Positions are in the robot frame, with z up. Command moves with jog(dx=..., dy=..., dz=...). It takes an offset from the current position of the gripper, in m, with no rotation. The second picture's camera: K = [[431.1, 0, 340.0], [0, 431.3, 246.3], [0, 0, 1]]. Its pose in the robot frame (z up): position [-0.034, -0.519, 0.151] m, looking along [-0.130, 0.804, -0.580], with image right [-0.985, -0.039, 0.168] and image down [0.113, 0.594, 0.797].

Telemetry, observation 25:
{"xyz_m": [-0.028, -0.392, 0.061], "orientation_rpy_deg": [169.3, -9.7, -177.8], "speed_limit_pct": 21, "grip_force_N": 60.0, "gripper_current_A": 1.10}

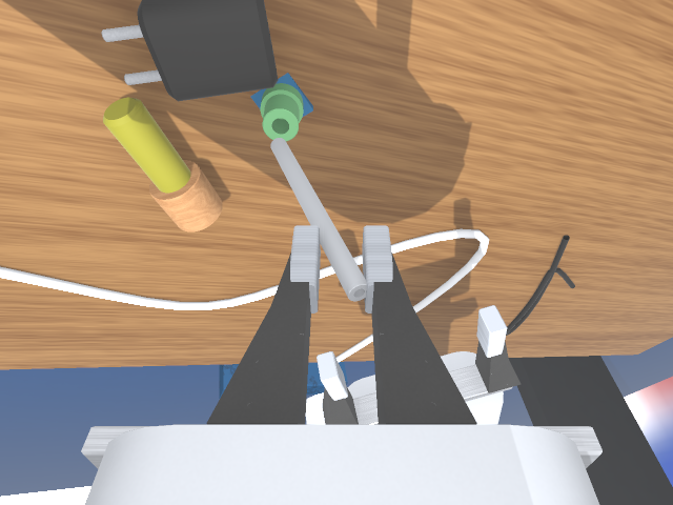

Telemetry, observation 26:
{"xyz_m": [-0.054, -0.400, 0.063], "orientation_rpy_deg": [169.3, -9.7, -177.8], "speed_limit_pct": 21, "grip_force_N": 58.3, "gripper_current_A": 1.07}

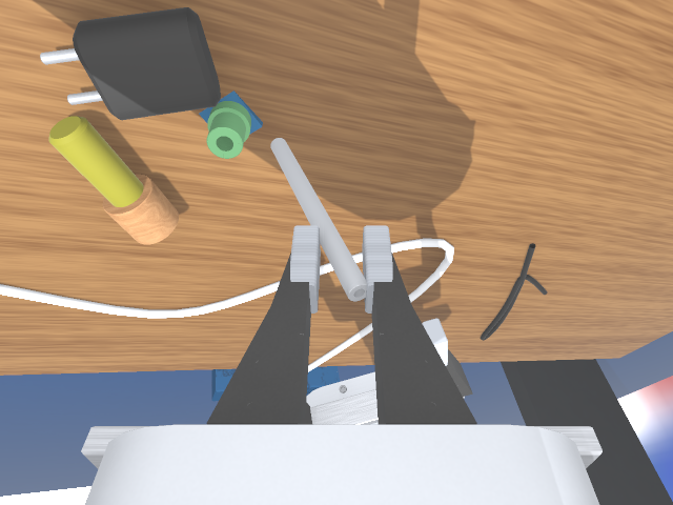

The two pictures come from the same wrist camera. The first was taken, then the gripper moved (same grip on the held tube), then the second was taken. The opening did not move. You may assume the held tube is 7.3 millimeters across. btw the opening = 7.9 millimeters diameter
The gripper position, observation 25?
[-0.028, -0.392, 0.061]

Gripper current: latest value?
1.07 A

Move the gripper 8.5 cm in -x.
jog(dx=-0.085, dy=0.000, dz=0.000)
